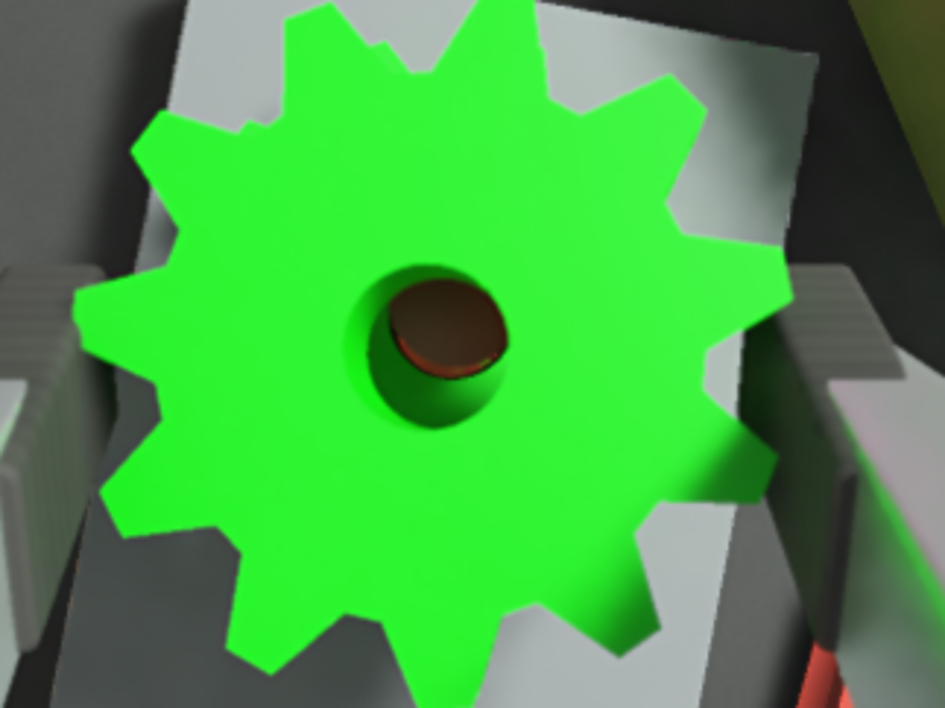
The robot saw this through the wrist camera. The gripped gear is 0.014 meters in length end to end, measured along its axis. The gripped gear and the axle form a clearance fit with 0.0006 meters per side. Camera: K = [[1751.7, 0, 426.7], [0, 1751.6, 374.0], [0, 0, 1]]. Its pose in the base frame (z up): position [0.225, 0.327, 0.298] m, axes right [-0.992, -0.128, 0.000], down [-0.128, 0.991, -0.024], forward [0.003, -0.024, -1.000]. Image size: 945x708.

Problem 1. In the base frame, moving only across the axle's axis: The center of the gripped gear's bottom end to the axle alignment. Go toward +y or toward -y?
-y

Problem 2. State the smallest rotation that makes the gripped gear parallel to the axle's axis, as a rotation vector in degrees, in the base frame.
[1, -5, 0]

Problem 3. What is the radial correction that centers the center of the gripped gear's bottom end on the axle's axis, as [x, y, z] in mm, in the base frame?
[-0.6, -4.8, 0.0]

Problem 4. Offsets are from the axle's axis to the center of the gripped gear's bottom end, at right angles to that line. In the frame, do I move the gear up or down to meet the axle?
up

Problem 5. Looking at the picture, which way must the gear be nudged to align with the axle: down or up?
Up

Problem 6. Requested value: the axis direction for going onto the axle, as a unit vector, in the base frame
[0.00, 0.00, -1.00]

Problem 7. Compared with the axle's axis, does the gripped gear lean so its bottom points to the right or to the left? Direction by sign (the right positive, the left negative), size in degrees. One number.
+5

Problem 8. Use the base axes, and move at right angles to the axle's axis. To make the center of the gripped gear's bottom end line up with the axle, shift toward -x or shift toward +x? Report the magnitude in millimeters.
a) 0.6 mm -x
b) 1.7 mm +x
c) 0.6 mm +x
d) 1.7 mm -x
a
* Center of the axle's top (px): (456, 300)
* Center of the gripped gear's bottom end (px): (442, 354)
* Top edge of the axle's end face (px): (456, 232)
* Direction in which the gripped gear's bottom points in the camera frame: [0.09, 0.03, 1.00]
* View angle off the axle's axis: 4°
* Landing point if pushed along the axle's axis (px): (441, 355)
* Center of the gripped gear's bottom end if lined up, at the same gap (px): (456, 297)
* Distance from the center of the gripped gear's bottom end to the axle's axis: 4.9 mm
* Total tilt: 5°
